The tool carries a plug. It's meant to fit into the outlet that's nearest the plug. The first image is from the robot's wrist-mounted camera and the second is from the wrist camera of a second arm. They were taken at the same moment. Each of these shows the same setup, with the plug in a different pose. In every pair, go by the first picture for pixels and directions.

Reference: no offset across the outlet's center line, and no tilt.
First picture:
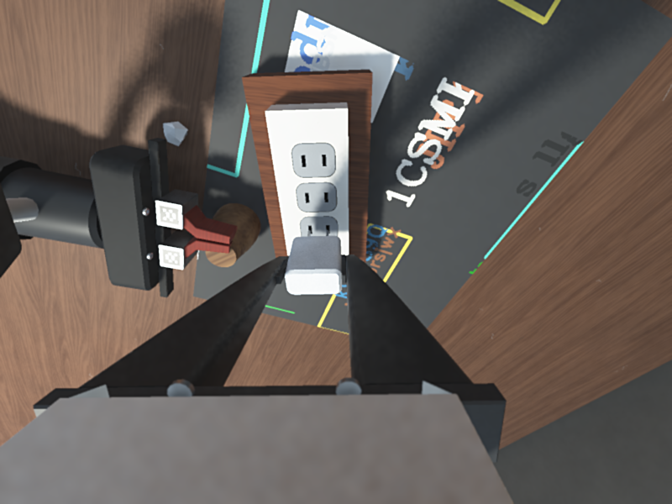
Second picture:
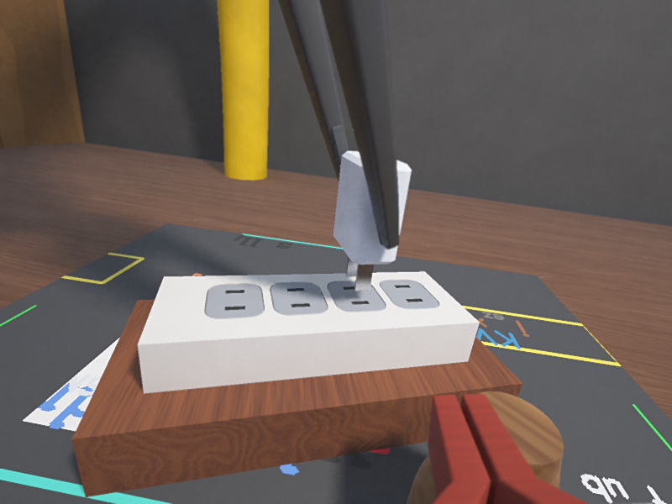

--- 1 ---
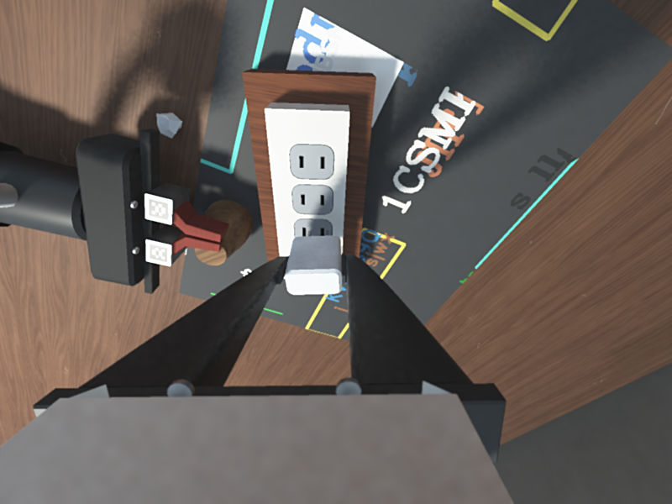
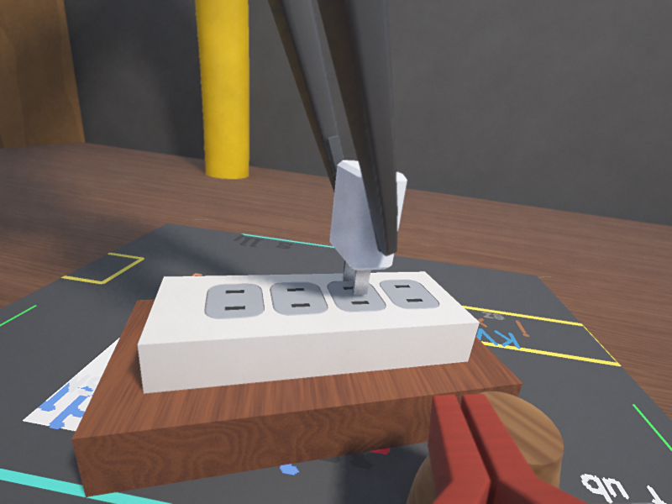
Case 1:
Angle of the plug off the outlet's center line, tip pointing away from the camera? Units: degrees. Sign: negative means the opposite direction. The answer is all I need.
0
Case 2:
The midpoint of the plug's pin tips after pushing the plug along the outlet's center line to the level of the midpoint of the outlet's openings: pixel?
[318, 232]
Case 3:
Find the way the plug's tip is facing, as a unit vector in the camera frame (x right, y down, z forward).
[0.01, -0.59, 0.81]
